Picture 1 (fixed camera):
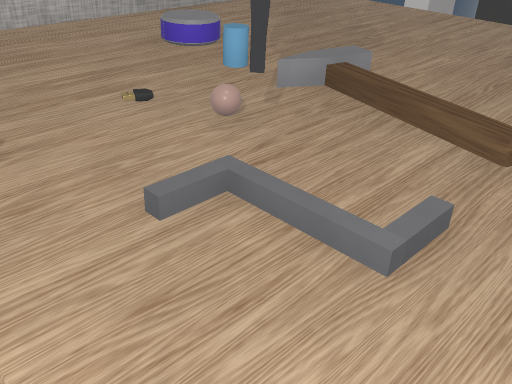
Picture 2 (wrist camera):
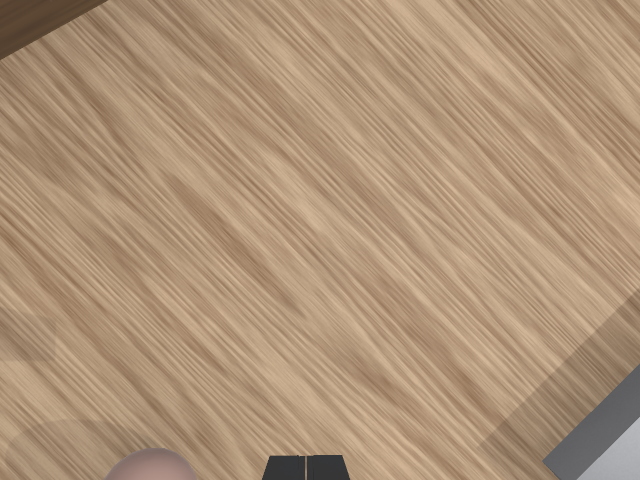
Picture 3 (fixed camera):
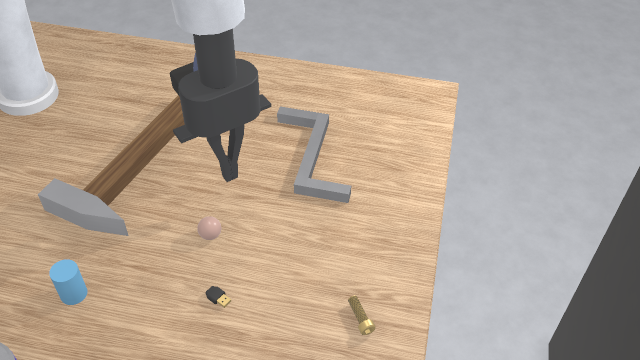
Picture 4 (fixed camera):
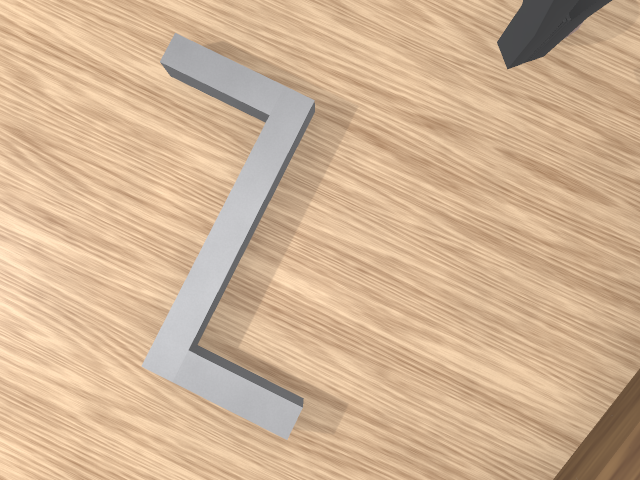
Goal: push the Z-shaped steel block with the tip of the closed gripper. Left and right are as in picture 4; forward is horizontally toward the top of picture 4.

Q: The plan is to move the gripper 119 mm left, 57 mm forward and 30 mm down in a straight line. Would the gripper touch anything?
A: No
